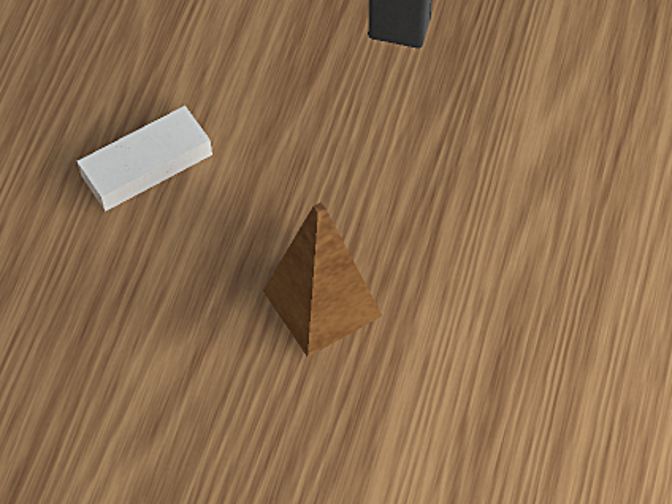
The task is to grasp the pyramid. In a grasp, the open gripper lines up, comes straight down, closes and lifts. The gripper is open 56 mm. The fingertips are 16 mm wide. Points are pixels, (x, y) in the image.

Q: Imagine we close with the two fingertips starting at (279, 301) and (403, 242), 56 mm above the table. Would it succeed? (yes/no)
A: no
